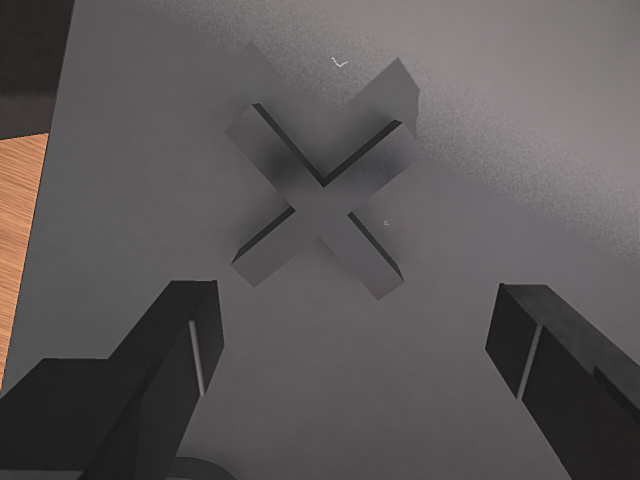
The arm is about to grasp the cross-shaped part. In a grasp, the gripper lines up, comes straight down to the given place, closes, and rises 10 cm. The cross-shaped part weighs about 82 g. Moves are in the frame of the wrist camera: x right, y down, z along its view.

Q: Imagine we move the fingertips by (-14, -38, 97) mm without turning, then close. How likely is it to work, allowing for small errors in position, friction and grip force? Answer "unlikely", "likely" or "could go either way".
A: likely

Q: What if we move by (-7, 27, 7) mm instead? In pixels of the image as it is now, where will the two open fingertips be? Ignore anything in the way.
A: (204, 395) and (457, 398)

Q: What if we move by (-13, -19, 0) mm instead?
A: (177, 247) and (447, 250)

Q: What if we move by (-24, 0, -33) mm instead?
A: (55, 347) and (450, 353)

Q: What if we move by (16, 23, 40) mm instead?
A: (287, 349) and (484, 352)

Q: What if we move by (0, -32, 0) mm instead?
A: (221, 204) and (491, 207)

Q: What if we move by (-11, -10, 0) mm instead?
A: (184, 279) and (454, 282)
